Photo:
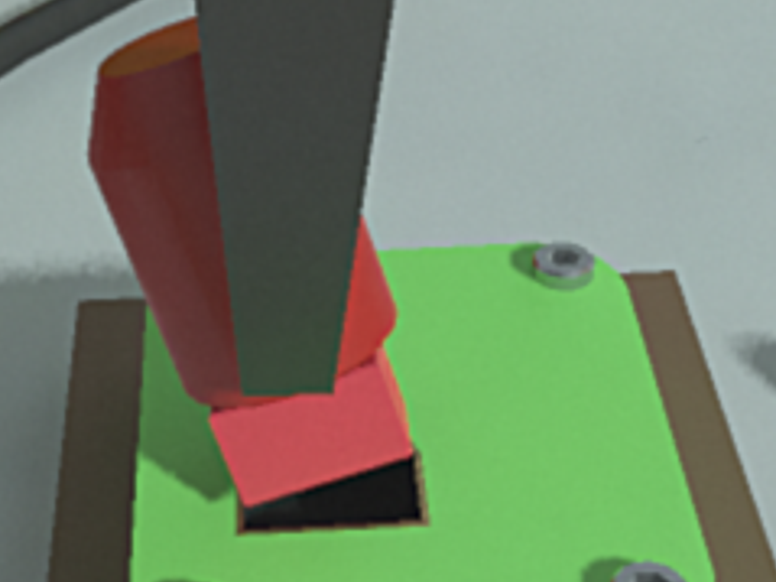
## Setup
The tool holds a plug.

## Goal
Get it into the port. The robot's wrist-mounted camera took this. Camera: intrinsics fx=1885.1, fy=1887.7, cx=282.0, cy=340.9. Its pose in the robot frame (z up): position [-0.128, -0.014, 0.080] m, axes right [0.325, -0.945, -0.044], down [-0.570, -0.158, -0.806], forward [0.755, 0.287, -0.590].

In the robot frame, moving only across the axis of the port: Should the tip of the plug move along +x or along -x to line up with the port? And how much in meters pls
0.0000 m

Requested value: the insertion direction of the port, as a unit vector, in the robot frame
[0.00, 0.00, -1.00]

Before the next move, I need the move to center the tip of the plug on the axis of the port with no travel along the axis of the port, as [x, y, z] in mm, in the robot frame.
[0.0, -0.1, 0.0]

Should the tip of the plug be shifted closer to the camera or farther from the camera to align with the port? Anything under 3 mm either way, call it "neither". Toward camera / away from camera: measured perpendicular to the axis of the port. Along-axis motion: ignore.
neither

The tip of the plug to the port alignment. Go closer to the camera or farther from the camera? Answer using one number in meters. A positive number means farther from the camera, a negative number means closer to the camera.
0.0000

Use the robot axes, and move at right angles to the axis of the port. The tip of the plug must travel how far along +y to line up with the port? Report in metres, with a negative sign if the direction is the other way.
-0.0001

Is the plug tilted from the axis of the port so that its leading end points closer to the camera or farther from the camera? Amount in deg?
11.2° closer

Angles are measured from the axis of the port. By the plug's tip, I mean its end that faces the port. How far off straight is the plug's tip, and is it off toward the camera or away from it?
11.2°, toward the camera

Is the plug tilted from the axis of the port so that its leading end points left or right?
Right
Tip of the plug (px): [327, 441]
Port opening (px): [329, 469]
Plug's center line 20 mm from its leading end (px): [242, 227]
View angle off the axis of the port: 49.9°
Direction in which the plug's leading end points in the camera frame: [0.34, 0.85, 0.40]
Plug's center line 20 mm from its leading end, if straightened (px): [319, 236]
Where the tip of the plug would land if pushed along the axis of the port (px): [328, 469]
